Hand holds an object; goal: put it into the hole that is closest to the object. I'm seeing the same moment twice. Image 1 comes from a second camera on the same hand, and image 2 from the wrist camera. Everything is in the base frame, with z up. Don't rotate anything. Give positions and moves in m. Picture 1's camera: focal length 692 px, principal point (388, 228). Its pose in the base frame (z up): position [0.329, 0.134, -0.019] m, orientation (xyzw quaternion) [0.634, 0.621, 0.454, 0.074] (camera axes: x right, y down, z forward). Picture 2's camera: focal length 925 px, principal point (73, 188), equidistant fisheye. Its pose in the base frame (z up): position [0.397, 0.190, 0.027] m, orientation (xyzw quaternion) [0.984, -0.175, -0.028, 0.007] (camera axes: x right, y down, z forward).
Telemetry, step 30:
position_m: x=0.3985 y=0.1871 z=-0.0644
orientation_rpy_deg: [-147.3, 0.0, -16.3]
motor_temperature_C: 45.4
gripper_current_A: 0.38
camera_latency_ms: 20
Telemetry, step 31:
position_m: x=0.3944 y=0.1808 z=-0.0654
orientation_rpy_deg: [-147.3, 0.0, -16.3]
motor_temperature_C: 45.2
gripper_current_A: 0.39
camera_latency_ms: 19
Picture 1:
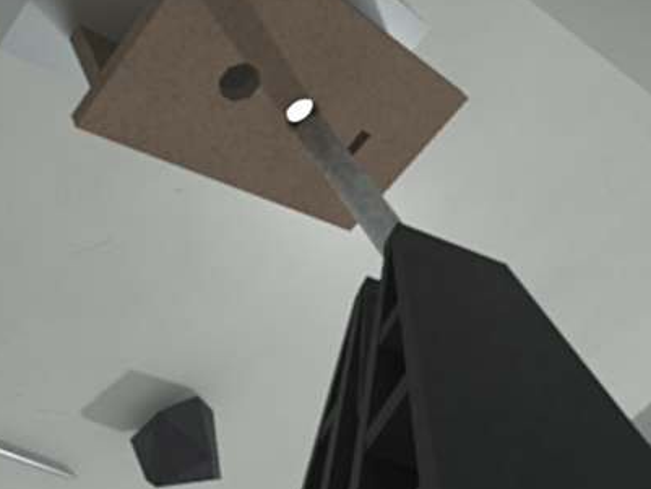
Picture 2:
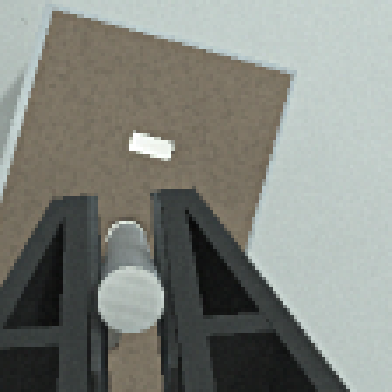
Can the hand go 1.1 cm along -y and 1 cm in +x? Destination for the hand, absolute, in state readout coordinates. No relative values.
x=0.4044 y=0.1698 z=-0.0654
